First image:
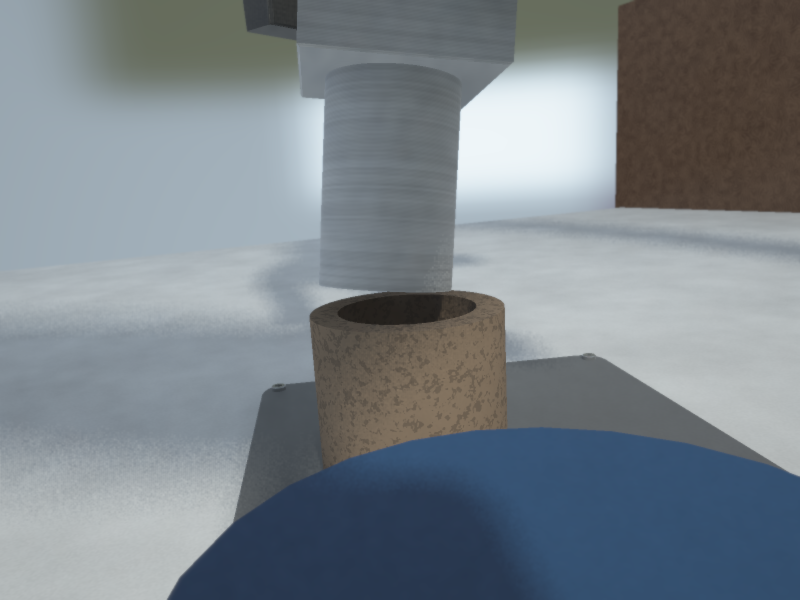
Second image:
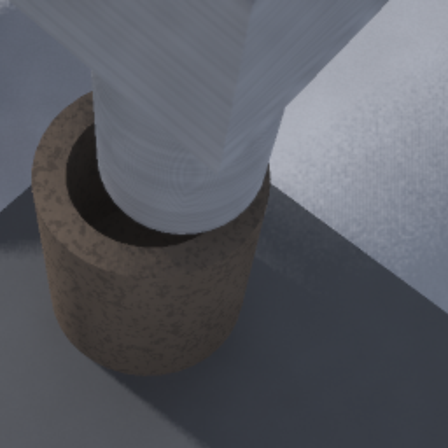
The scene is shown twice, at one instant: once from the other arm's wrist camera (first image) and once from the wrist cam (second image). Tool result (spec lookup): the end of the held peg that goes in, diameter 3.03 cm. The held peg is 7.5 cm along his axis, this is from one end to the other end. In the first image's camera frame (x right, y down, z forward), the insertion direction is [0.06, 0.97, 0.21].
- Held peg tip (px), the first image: (385, 287)
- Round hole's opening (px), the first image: (406, 308)
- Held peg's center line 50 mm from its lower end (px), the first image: (394, 61)
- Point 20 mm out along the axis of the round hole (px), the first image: (401, 218)
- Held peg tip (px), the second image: (182, 154)
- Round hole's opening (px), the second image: (151, 173)
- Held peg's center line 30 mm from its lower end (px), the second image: (194, 42)
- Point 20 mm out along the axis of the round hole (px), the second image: (154, 92)
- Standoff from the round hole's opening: 5 mm
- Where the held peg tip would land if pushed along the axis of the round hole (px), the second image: (180, 171)
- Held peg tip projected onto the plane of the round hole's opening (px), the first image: (386, 306)
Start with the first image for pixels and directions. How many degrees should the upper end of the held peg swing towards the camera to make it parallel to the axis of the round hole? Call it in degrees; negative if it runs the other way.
7
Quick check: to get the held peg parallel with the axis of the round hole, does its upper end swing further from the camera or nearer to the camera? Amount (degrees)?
Nearer, 7 deg
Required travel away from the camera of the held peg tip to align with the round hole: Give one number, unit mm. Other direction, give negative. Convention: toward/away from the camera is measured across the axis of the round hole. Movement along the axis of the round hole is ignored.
-3
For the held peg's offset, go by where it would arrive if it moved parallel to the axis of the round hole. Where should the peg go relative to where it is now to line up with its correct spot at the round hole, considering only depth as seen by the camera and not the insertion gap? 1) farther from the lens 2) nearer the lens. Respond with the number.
2
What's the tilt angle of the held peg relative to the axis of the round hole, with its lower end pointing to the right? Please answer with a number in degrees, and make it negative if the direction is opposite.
-6
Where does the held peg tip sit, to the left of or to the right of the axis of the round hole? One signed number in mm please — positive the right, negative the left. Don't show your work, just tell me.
-5
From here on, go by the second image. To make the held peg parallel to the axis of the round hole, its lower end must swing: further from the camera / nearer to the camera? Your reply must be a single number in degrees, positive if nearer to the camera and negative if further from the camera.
9
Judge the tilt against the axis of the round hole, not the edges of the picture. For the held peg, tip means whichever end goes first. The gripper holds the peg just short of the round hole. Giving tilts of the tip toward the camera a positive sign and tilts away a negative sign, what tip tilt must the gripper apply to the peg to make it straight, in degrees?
+9°
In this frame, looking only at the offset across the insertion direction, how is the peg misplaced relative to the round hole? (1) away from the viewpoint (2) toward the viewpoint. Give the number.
1
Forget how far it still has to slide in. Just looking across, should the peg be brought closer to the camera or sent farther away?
closer
